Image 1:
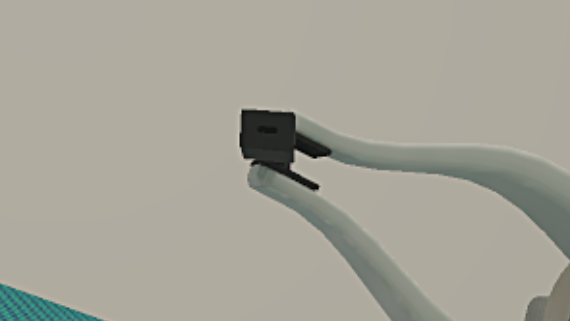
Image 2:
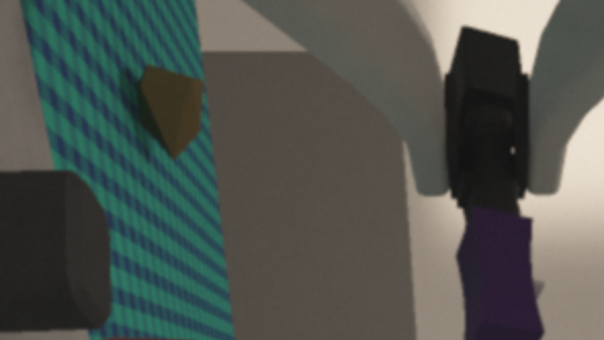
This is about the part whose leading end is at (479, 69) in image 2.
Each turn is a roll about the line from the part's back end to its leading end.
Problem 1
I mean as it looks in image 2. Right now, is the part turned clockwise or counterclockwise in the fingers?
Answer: Clockwise
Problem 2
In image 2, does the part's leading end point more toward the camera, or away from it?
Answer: Away
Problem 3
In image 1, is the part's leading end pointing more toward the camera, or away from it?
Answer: Toward
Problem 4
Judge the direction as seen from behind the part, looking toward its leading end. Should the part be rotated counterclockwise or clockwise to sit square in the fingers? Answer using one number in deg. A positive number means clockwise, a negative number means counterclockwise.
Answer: -17.7
